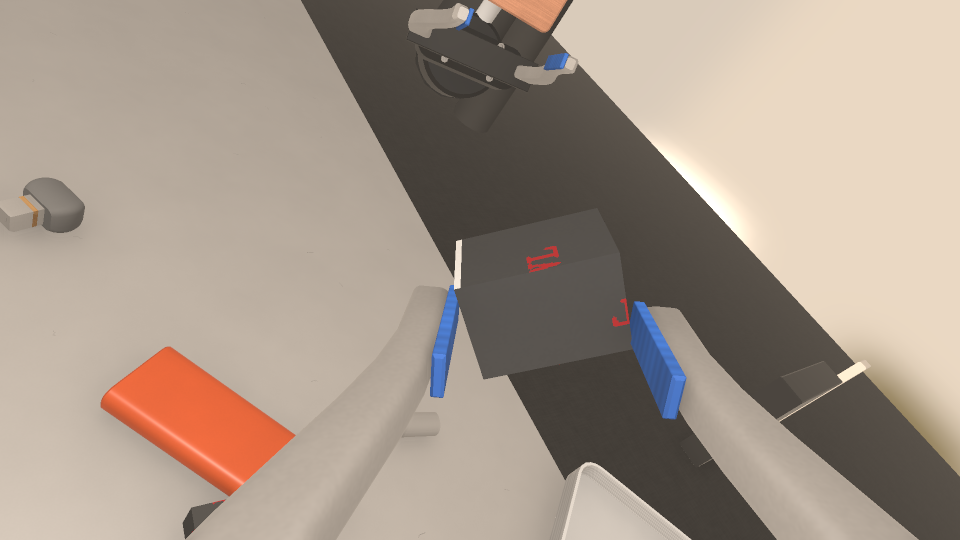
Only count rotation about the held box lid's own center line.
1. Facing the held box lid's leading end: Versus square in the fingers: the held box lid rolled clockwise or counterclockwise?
Clockwise
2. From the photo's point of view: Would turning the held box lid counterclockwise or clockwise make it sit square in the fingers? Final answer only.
Clockwise
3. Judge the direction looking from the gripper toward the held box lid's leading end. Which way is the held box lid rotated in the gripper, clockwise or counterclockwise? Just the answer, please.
Counterclockwise
